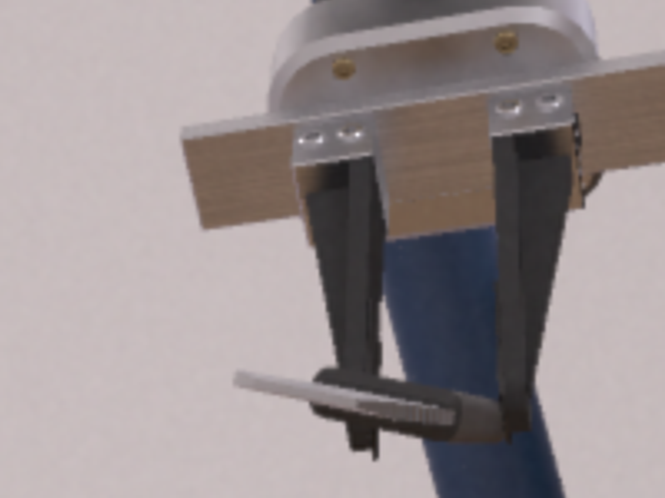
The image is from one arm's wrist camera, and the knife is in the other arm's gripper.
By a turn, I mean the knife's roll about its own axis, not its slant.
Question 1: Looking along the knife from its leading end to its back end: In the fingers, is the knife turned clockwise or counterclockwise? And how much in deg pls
19° clockwise
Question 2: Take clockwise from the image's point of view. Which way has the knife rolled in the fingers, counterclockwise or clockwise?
Clockwise
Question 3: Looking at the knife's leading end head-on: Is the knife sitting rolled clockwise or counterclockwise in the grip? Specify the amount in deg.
19° clockwise
